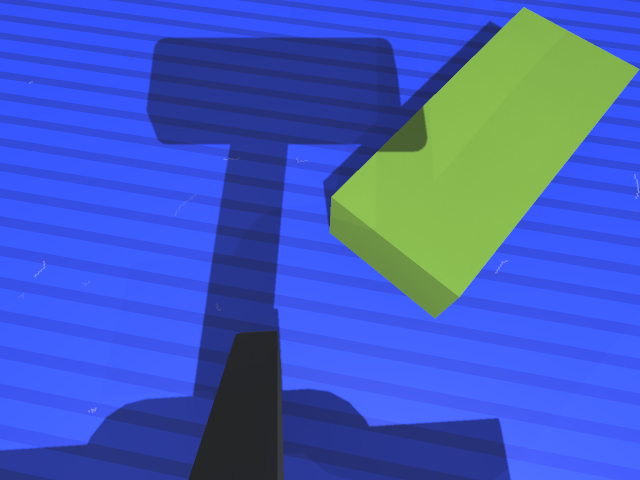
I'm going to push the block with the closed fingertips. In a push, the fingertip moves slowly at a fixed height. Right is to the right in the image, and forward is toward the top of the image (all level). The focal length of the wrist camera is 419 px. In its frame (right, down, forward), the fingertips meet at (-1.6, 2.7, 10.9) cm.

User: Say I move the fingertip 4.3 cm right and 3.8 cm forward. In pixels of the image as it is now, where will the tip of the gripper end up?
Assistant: (412, 213)

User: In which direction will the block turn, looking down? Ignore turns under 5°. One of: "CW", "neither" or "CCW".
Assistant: neither

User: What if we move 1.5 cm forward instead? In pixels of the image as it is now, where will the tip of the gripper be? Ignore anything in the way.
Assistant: (262, 285)

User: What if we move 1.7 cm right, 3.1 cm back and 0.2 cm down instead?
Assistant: (325, 477)

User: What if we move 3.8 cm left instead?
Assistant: (111, 342)
